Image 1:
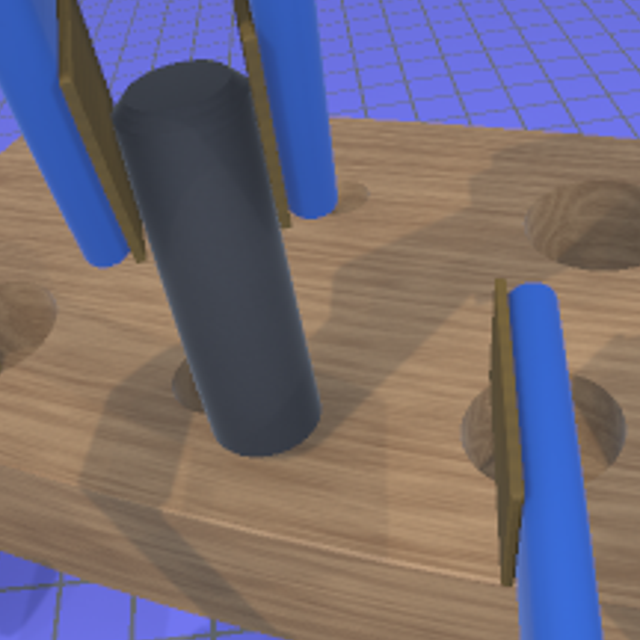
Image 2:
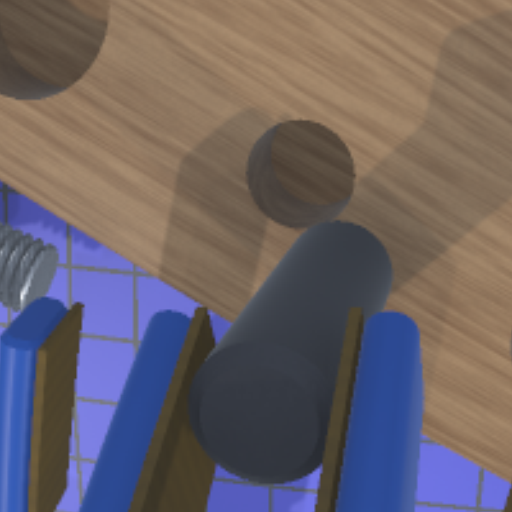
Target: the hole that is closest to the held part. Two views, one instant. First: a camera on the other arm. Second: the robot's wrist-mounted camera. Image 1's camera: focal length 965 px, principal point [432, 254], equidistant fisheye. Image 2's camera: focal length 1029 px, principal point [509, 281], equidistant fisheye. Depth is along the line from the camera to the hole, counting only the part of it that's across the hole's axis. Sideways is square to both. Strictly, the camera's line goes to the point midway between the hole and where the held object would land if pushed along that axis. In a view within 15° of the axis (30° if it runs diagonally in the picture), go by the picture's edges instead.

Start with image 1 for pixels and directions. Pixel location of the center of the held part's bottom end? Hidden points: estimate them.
[268, 424]
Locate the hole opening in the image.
[222, 375]
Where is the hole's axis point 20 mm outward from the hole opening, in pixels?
[191, 274]
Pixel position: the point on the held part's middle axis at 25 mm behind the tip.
[229, 288]
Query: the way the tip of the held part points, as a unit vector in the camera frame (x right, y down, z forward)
[0.09, 0.80, 0.59]
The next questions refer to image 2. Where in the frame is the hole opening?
[300, 174]
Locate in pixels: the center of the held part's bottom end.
[340, 270]
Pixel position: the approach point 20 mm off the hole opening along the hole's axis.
[270, 204]
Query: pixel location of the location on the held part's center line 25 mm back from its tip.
[310, 325]
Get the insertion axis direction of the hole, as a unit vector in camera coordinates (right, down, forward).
[0.00, -0.29, 0.96]
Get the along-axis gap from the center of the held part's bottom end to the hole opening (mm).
1.5 mm
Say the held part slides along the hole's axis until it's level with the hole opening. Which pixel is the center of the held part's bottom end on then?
[342, 267]
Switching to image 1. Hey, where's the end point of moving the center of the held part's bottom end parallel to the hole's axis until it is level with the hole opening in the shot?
[270, 430]
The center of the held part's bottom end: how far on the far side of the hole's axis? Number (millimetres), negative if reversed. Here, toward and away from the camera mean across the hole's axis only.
-14.7
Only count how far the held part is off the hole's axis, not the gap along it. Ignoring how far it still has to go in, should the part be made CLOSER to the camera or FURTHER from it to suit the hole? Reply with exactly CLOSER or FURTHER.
FURTHER
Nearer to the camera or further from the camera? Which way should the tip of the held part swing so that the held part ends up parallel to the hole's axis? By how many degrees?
0°
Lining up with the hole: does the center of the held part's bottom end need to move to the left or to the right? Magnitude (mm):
Left, 4.4 mm
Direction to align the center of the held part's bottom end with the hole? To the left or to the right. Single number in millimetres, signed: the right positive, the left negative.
-4.4
